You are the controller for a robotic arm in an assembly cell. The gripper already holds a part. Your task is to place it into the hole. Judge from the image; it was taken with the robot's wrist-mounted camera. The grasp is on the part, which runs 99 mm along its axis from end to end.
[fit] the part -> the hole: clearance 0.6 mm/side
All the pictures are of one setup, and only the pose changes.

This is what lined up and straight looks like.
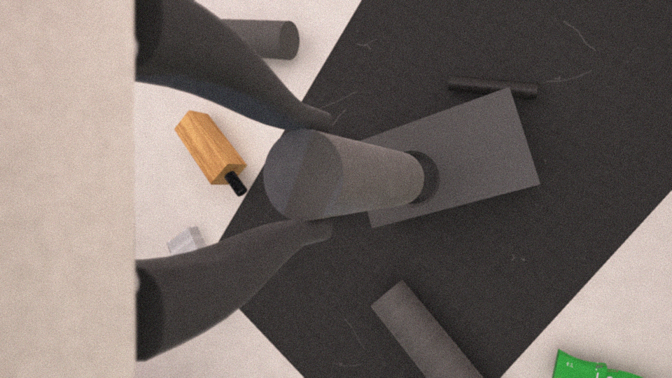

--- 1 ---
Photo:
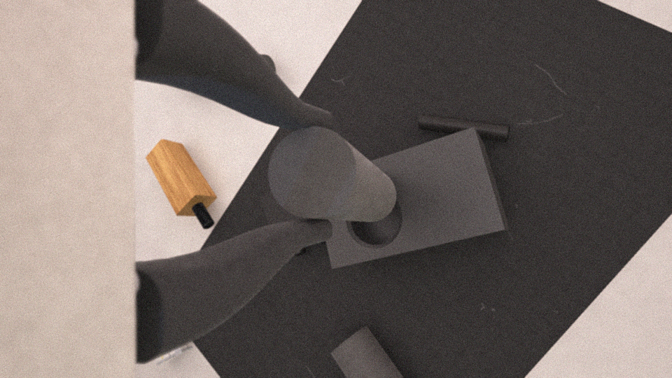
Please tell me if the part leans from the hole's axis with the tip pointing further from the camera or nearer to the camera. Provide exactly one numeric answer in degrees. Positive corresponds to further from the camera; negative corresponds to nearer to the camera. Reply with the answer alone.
10

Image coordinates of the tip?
(370,195)

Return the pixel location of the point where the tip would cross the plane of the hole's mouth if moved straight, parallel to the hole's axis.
(375,196)

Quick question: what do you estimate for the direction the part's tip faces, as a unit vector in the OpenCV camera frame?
[0.25, 0.09, 0.96]

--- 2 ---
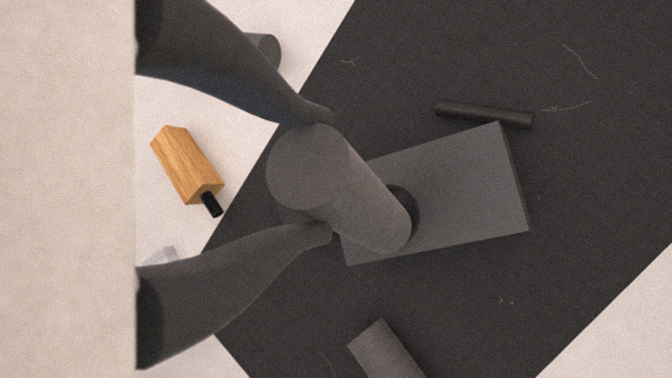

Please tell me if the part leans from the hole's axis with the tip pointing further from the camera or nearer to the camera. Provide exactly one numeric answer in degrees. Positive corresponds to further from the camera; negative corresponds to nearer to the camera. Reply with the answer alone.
9

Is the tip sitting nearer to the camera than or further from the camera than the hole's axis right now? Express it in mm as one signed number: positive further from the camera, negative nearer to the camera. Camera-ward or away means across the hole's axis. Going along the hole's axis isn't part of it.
2.2

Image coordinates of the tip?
(384,226)

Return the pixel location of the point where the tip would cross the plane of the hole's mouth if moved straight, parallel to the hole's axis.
(388,225)

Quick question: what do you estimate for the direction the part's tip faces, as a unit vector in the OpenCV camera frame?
[0.33, 0.28, 0.90]

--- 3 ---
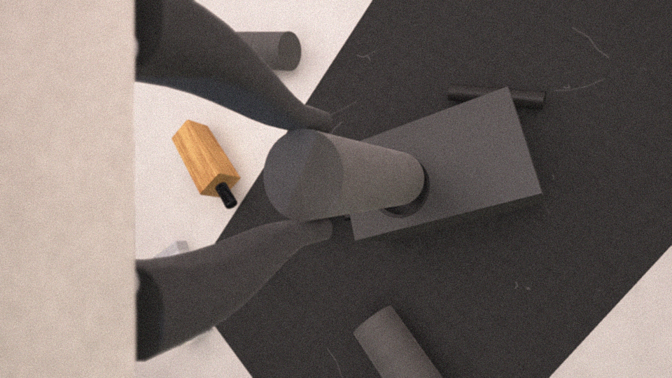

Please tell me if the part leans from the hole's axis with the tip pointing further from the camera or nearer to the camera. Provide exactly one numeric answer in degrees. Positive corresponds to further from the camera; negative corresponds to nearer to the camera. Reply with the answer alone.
6

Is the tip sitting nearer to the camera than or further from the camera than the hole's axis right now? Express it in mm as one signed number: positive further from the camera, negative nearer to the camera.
1.3

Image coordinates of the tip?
(397,178)

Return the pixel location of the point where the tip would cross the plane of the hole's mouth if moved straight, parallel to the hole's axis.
(399,179)

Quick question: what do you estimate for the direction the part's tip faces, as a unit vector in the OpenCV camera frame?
[0.42, -0.01, 0.91]
